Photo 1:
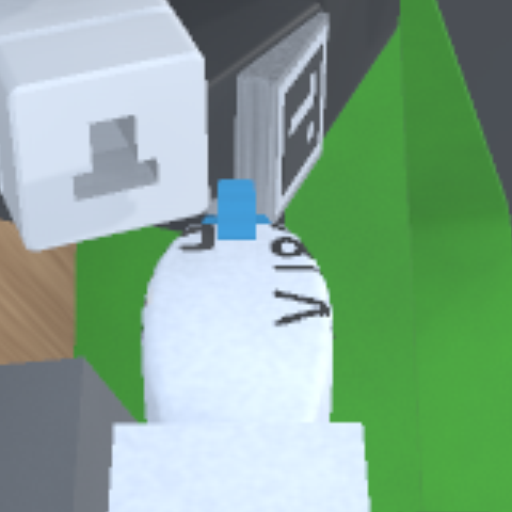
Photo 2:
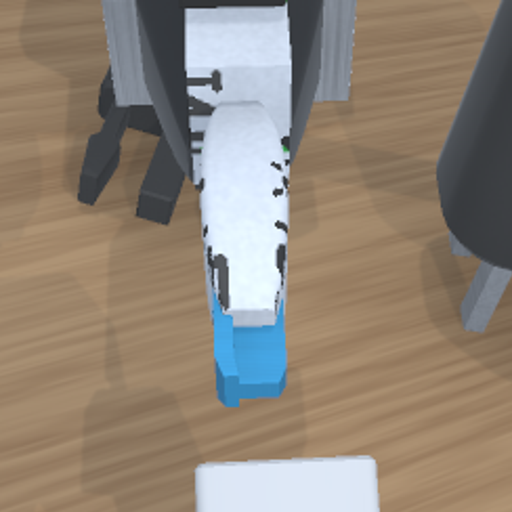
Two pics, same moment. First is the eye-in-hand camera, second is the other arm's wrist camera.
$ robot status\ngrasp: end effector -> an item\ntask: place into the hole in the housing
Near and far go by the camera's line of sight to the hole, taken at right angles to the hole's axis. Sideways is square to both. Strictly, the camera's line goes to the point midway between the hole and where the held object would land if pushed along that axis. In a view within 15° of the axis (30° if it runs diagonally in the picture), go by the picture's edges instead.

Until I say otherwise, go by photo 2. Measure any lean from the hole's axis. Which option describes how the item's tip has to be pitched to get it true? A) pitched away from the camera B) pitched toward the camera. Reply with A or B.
A
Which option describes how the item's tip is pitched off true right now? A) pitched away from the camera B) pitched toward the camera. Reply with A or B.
B
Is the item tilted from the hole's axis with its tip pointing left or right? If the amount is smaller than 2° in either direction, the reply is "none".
none
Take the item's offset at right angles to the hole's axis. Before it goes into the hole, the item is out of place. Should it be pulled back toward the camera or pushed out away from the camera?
Pushed out
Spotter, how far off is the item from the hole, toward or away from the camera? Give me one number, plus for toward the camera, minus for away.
+8.1 mm
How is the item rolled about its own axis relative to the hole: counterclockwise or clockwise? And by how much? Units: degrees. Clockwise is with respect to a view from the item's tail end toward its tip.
clockwise, 1°
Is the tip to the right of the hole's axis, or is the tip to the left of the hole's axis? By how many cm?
left, 0.23 cm
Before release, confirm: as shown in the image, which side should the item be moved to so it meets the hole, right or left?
Right
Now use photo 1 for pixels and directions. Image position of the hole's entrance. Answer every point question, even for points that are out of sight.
(114, 156)
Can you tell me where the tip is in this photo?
(236, 203)
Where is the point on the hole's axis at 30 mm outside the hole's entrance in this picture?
(244, 395)
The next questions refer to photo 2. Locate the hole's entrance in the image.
(282, 475)
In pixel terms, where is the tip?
(251, 391)
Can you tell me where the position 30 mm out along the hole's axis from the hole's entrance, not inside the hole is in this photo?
(264, 170)
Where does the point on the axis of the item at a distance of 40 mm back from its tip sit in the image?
(237, 68)
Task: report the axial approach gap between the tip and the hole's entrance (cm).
0.60 cm
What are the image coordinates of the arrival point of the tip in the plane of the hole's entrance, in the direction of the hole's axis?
(255, 459)
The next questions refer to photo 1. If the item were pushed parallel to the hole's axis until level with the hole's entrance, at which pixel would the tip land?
(211, 162)
